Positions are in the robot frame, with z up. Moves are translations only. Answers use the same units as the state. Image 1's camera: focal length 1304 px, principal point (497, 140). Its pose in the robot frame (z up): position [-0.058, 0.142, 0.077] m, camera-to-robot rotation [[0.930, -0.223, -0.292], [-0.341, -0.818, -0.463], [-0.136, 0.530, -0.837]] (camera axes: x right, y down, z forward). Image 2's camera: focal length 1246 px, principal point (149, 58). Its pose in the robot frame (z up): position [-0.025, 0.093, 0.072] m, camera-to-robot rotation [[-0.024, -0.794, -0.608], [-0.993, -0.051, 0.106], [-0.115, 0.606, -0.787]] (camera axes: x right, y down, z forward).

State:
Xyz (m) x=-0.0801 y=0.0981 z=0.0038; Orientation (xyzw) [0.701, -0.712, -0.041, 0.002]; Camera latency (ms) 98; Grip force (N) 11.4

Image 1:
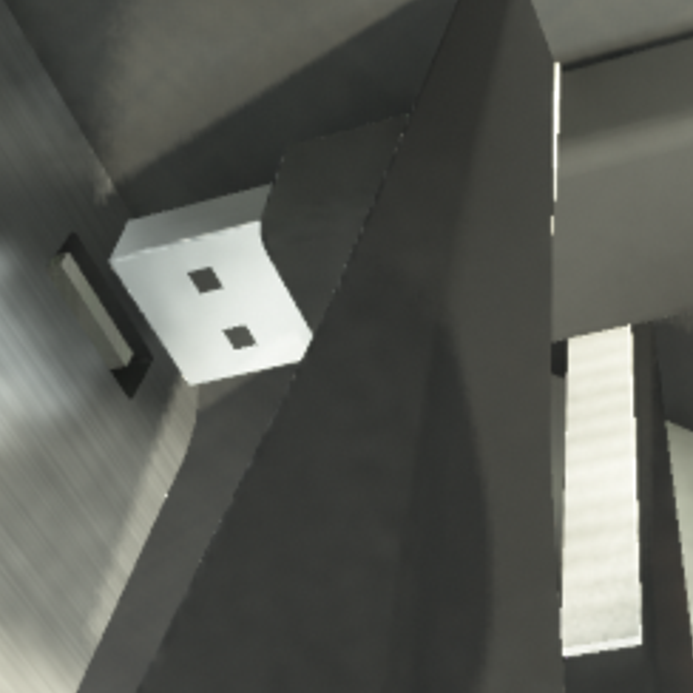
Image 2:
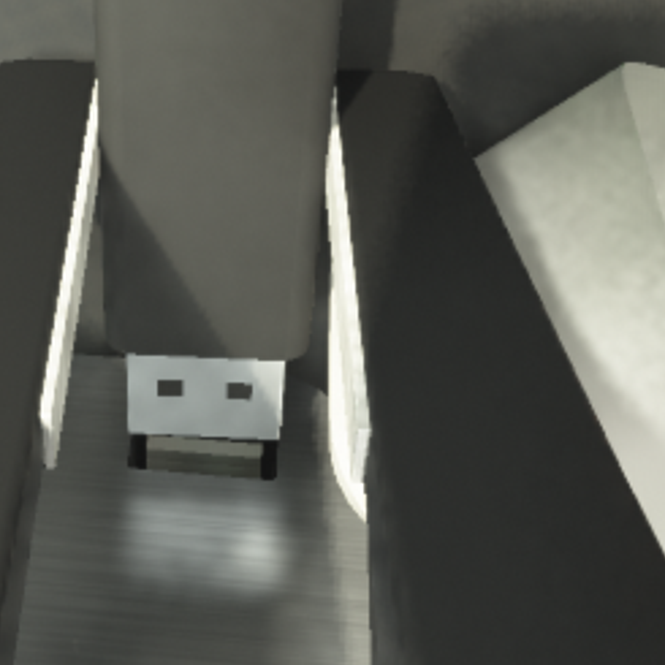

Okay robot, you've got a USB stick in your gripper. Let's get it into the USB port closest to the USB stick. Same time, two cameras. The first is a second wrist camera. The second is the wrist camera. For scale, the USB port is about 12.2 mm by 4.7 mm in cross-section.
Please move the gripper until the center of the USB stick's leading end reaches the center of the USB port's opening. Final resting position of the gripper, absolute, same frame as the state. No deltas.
x=-0.0846 y=0.0982 z=0.0038
